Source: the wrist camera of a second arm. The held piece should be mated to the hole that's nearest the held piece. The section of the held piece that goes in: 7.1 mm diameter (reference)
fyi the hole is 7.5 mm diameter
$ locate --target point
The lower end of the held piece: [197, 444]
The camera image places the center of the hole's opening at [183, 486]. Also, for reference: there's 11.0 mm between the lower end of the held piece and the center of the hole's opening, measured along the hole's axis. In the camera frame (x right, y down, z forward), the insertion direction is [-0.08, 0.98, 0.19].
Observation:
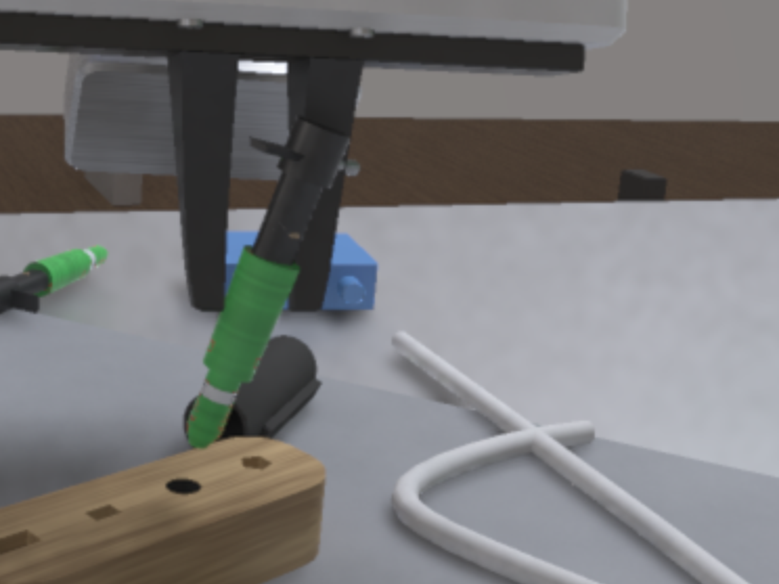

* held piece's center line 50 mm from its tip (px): [287, 216]
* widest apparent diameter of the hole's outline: 36 px
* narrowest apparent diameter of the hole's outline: 16 px
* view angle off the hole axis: 64 degrees
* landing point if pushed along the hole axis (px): [194, 495]
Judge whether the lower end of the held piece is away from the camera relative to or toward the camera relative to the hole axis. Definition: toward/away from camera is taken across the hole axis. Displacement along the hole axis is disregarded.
toward
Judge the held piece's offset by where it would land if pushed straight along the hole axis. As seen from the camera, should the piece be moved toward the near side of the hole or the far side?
far
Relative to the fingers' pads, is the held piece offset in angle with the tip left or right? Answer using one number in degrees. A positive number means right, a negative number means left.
-17
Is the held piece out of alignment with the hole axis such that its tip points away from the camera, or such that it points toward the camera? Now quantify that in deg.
toward, 3 degrees
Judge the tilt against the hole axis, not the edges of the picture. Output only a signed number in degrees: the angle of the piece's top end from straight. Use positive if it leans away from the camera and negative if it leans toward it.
3
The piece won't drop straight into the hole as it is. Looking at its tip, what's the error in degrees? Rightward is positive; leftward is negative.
-17°
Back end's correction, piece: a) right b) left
b
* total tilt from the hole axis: 17 degrees
